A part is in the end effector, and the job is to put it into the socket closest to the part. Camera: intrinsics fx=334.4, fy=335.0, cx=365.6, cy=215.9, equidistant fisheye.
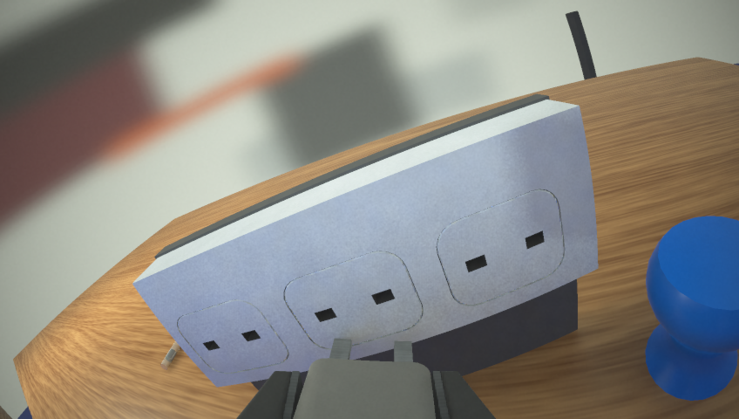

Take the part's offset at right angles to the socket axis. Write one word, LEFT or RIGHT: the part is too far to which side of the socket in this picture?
RIGHT

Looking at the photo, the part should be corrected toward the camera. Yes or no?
Yes

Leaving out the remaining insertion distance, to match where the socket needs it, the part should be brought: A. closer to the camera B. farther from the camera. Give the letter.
A

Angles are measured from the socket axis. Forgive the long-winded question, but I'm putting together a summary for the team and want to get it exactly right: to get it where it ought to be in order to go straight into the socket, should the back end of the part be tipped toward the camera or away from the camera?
Away

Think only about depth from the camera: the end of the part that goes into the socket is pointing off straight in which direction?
Away from the camera

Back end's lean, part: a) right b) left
b

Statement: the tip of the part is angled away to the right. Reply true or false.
true

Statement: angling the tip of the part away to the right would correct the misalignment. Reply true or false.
false

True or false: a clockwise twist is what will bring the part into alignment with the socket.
False

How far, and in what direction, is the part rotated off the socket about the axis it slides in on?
23 degrees clockwise

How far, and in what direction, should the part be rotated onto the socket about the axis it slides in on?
23 degrees counterclockwise
